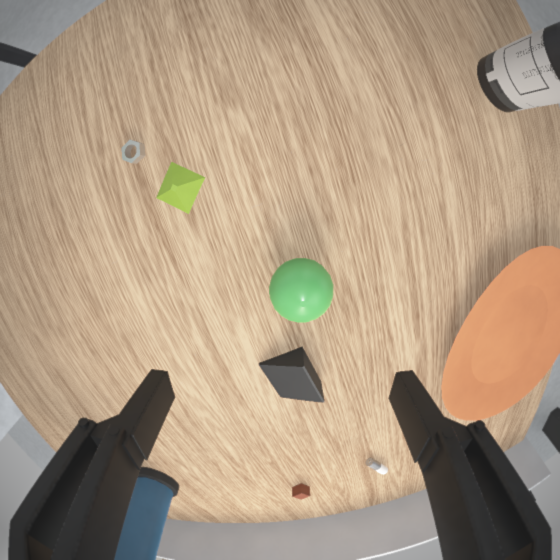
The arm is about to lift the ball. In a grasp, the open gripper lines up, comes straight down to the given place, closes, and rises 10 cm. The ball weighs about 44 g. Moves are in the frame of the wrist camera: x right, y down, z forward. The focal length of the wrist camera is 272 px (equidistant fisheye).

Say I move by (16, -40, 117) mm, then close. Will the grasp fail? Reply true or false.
false

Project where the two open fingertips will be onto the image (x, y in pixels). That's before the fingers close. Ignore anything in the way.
(238, 291) and (357, 291)
